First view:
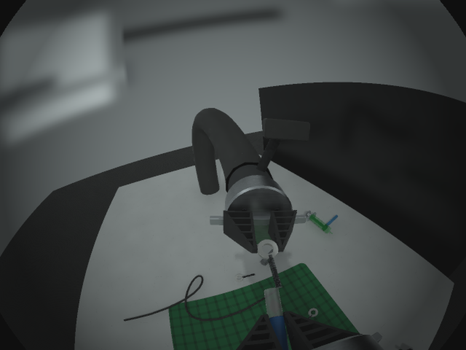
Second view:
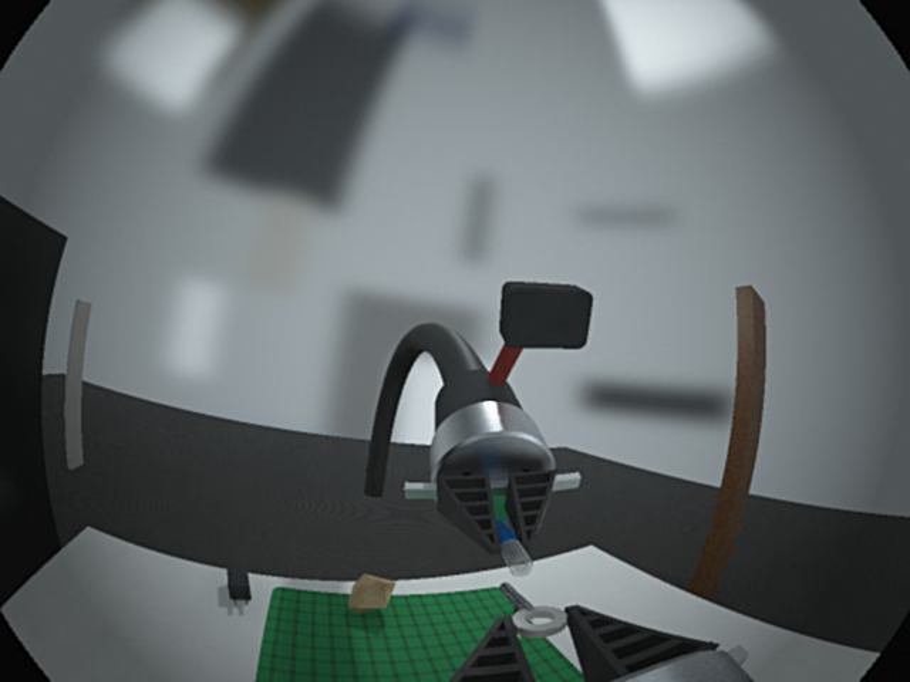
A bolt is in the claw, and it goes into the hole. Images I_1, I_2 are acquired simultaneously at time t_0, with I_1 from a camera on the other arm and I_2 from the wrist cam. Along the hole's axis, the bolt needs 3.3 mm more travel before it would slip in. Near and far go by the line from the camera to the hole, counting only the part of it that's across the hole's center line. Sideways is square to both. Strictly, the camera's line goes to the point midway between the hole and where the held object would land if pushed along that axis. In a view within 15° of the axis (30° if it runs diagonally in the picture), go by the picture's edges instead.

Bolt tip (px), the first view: (279,287)
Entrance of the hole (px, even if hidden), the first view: (271,289)
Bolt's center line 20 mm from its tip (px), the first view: (272,265)
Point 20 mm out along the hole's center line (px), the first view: (267,266)
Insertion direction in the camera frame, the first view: [0.03, 0.51, -0.86]
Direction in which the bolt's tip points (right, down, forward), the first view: [0.15, 0.63, -0.76]
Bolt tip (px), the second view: (504,586)
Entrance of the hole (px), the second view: (522,567)
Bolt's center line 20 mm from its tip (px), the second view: (522,604)
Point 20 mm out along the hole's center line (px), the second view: (535,590)
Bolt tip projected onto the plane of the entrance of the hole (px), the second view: (502,583)
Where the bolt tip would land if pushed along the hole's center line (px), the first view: (279,291)
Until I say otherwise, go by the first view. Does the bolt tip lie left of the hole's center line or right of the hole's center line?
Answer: Right
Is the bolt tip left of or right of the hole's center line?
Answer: Right
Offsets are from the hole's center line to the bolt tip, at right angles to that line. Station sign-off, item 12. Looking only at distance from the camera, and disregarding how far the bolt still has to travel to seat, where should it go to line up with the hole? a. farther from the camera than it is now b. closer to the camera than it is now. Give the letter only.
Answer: b
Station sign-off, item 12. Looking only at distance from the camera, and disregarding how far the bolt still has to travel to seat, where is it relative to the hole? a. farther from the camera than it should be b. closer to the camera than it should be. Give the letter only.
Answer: a
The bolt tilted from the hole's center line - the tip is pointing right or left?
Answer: Right
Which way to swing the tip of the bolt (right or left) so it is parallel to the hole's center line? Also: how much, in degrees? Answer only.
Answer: 4.6 deg left
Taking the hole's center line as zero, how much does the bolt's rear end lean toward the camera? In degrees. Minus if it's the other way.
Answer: 10.3
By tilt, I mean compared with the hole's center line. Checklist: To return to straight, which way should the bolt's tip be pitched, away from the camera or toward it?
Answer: The tip should be pitched 10.3° toward the camera.
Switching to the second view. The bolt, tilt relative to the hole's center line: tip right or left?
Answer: Left
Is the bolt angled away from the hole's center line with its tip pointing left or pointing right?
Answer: Left
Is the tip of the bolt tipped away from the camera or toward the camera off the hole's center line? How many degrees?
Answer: 5.1 deg away
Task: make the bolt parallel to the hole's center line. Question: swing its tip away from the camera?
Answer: No
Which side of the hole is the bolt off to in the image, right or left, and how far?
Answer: Left, 10.1 mm
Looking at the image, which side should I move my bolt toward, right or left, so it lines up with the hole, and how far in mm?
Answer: Right, 10.1 mm
